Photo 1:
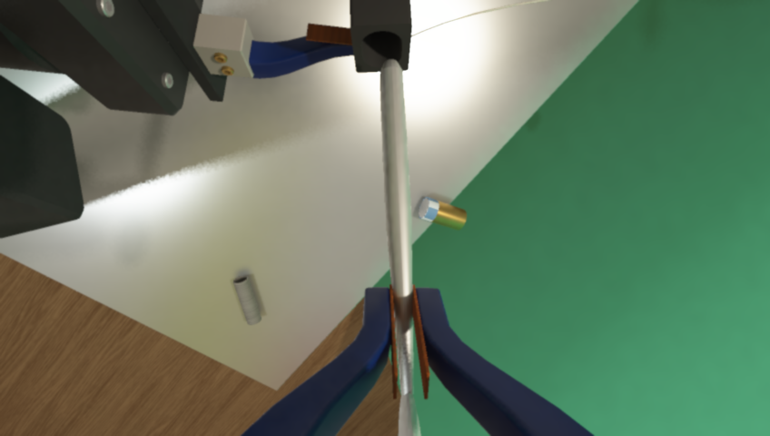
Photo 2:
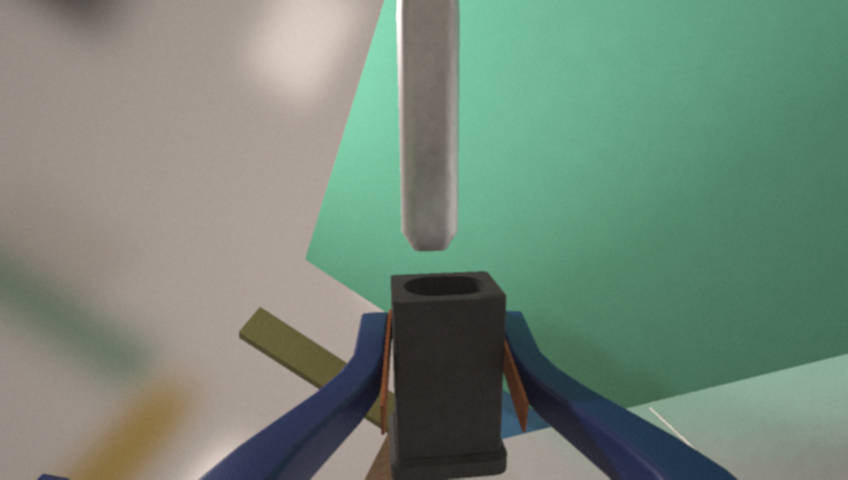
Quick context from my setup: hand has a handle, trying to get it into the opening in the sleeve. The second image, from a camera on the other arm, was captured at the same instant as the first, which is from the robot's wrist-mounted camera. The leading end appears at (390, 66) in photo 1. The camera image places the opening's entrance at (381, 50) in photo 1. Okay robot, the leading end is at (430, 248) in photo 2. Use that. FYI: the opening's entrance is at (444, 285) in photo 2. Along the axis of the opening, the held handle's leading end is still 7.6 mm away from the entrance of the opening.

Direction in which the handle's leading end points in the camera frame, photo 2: [0.01, 0.97, 0.25]

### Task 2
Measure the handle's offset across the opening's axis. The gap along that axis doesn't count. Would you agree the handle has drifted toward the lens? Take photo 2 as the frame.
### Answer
No

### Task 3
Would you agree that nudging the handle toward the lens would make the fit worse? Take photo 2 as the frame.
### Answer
No
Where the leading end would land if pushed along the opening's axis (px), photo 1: (389, 44)
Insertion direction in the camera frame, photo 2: [0.01, 0.97, 0.25]
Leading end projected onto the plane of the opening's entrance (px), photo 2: (430, 282)

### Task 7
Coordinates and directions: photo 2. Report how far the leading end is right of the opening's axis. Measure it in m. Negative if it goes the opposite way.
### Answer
-0.0031

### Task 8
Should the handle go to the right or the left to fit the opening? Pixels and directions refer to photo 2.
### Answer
It should go to the right.
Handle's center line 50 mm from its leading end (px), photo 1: (398, 230)

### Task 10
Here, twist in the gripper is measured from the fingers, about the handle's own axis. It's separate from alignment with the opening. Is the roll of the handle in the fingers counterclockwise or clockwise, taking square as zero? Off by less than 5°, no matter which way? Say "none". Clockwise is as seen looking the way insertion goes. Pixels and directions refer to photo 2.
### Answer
none
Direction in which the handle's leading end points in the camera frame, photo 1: [-0.04, -0.98, 0.21]
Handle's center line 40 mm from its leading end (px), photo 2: (428, 49)
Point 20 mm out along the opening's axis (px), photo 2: (444, 192)
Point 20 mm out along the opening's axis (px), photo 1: (384, 109)

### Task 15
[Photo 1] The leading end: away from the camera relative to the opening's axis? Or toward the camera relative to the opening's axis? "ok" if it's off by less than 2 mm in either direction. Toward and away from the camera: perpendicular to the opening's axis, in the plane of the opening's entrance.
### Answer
Toward

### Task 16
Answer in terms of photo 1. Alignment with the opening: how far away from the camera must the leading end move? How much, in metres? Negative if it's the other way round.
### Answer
0.0028
